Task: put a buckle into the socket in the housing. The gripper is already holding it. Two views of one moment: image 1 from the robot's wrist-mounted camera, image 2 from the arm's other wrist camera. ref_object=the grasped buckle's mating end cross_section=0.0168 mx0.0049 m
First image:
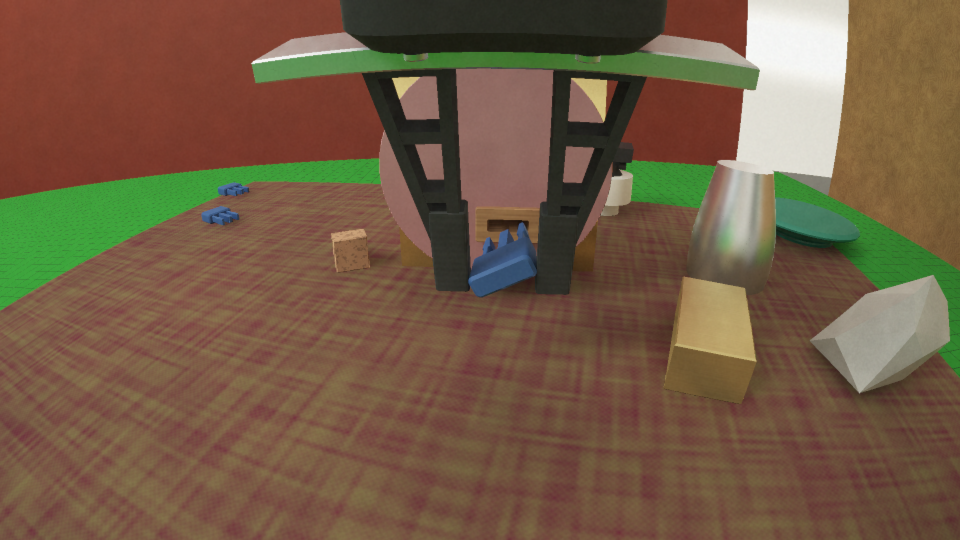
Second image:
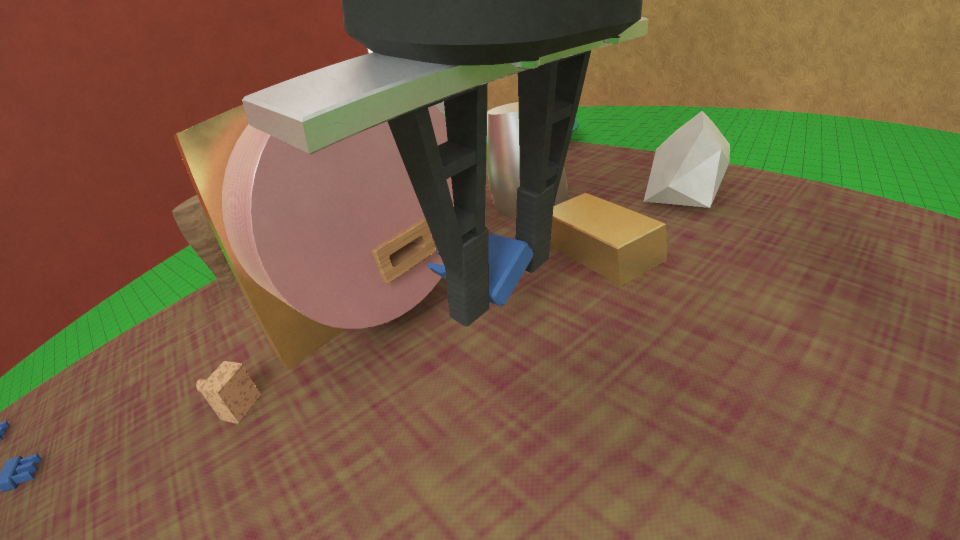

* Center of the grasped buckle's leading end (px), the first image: (507, 235)
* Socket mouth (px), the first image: (507, 226)
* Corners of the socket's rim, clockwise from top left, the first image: (487, 219), (529, 220), (528, 232), (486, 231)
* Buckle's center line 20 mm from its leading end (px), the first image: (504, 258)
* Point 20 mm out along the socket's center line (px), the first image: (506, 243)
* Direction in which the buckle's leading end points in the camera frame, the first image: [0.10, -0.44, 0.89]
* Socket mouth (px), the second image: (407, 251)
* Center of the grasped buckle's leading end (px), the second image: (442, 252)
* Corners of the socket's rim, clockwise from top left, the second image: (388, 255), (421, 234), (425, 246), (393, 268)
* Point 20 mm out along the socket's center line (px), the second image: (441, 260)
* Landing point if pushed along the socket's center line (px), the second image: (404, 242)
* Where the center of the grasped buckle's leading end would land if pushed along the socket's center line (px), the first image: (508, 217)
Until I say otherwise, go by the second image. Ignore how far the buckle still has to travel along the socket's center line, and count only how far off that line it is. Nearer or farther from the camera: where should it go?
farther
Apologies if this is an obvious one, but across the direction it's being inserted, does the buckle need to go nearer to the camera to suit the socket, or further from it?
further
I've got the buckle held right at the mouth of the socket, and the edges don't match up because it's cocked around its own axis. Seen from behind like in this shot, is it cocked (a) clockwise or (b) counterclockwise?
b
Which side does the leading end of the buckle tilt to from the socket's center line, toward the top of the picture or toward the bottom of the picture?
Up
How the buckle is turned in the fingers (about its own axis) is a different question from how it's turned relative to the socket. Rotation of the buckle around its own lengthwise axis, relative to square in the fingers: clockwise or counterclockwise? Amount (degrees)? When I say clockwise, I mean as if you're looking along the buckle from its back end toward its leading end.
Counterclockwise, 27.3°
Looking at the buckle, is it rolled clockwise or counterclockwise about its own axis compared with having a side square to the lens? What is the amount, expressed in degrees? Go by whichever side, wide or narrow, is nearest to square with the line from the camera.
Clockwise, 21.3°
